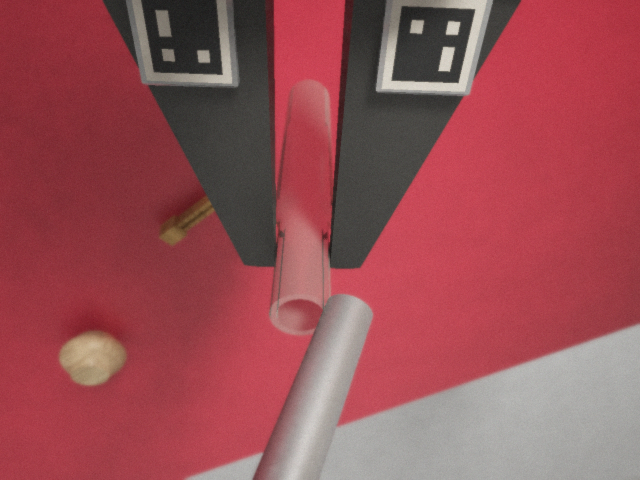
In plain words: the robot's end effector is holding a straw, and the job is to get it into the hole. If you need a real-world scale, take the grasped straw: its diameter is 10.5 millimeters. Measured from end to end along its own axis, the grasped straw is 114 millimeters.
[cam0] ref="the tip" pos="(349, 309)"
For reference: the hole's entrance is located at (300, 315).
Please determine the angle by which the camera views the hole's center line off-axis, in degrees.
49.1°
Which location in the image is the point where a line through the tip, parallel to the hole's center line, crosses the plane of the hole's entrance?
(348, 297)
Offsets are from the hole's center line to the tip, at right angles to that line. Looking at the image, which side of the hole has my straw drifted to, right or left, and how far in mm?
Right, 11.0 mm
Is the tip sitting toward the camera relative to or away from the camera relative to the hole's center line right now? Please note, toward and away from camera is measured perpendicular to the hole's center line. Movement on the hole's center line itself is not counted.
toward
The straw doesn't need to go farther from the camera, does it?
Yes, it does.
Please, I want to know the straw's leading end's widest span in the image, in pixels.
49 px
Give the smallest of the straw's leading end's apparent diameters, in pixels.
27 px
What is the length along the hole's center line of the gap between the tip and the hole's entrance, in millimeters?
3.6 mm
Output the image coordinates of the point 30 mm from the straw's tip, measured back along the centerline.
(299, 443)
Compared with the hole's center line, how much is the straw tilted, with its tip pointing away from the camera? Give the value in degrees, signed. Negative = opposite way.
-6.7
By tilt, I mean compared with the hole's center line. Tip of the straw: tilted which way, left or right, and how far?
19.7° to the right
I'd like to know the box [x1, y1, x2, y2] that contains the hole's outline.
[276, 299, 324, 330]
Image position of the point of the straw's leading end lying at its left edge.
(326, 303)
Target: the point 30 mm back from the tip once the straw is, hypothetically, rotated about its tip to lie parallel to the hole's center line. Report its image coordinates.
(358, 445)
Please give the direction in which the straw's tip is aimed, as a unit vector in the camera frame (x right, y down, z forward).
[0.34, -0.69, 0.64]
